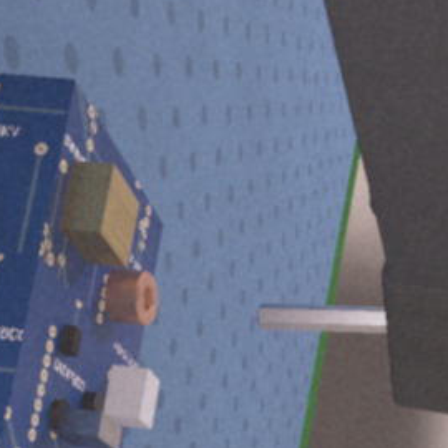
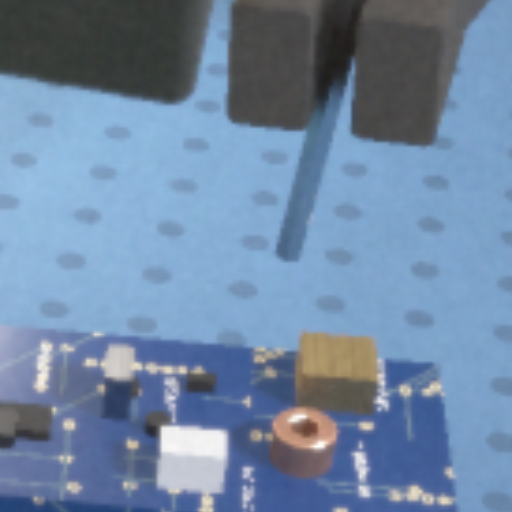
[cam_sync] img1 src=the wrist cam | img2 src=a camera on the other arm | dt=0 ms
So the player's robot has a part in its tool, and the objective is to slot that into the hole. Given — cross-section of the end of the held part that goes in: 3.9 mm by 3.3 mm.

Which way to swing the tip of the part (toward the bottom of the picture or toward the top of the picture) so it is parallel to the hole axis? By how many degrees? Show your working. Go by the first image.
Tip at (259, 316)
10 mm back along its center line: (324, 318)
If it were straight, that would be at (323, 322)
The difference has a component of 4.6 px toward the top of the picture
At about 6.77 px/mm, that's 4.6 / 6.77 = 0.7 mm
Its back end leans asin(0.7 / 10) = 4° that way, so its tip points toward the bottom of the picture
Final answer: up, 4 degrees
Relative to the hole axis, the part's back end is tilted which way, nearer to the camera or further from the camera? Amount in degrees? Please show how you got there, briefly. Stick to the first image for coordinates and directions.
If it were straight, the part would be seen about 75° from end-on
It's seen about 78° from end-on
Its back end leans 78 - 75 = 3° further from the camera, so its tip points nearer to the camera
Final answer: further, 3 degrees
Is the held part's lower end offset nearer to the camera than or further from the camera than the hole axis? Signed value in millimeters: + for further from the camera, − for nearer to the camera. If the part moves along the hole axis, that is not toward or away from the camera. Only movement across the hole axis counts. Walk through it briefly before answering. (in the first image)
The first image: tip at (259, 316), hole at (148, 298)
The second image: tip at (287, 255), hole at (305, 425)
Let g be the gap along the axis, d the offset away from the first image's camera, and s the offset downward in the first image
s ≈ 1.0 mm
In the first image it looks 16.3 mm out along the axis: 0.93 g + 0.37 d = 16.3
In the second image it looks 22.0 mm out along the axis: 0.79 g - 0.52 d - 0.32 s = 22.0
Solving: g = 21.6 mm, d = -10.2 mm
Final answer: -10.2
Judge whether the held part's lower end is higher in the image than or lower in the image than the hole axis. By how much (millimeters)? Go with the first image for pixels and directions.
lower, 1.0 mm
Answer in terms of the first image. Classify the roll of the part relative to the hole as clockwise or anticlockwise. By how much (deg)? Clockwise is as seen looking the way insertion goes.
Unclear from this view: probably between 34 degrees clockwise and 3 degrees clockwise. I'd look again from closer, or from another side.
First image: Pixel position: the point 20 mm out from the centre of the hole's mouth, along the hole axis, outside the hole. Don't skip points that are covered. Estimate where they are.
(267, 310)
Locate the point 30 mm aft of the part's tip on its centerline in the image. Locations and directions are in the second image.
(339, 61)
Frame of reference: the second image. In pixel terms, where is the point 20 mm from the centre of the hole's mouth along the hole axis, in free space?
(325, 305)
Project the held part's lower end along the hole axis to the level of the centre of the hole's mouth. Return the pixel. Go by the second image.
(268, 383)
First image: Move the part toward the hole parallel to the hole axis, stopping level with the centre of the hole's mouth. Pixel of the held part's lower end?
(123, 302)
